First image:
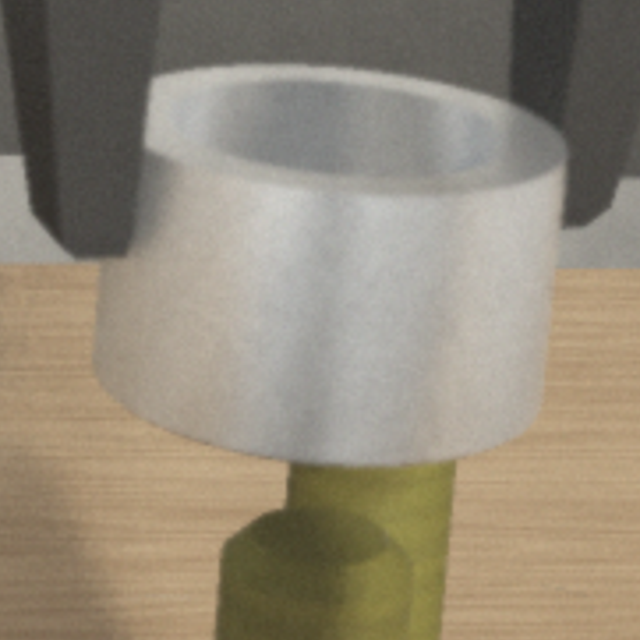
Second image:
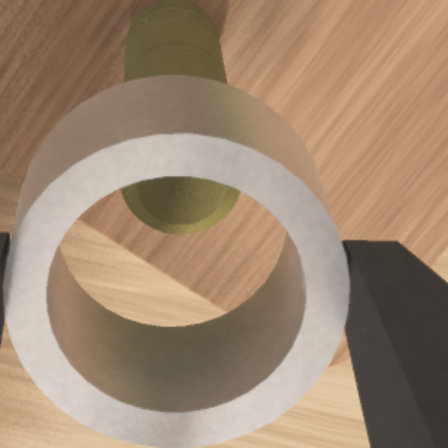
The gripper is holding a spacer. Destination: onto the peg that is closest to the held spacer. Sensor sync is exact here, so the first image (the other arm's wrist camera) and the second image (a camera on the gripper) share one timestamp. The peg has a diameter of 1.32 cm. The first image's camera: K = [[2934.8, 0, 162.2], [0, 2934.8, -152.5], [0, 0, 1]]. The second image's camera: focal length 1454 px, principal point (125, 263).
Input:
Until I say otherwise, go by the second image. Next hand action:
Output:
It's lined up and straight, so slide it straight on.
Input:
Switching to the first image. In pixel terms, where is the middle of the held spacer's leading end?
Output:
(315, 380)
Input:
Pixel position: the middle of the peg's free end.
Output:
(319, 535)
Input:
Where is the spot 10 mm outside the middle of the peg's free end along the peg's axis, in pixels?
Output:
(330, 395)
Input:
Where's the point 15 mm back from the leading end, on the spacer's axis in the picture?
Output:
(334, 165)
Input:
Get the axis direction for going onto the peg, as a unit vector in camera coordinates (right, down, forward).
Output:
[-0.07, 0.98, 0.19]
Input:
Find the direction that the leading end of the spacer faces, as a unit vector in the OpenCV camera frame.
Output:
[-0.07, 0.98, 0.18]
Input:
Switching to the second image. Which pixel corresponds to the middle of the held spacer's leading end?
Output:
(171, 222)
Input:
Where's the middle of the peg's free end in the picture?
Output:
(181, 183)
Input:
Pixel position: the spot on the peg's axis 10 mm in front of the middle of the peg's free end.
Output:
(183, 218)
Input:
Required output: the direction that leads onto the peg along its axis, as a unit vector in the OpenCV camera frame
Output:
[0.01, -0.40, 0.92]
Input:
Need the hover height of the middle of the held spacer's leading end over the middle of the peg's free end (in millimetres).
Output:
11.2 mm
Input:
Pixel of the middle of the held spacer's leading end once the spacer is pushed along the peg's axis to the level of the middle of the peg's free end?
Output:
(170, 182)
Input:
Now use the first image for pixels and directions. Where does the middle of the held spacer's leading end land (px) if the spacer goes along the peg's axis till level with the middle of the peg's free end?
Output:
(303, 536)
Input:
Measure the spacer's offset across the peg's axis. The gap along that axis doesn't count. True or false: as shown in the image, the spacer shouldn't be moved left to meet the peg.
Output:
True
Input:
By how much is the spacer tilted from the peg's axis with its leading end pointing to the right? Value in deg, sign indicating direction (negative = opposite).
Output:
0
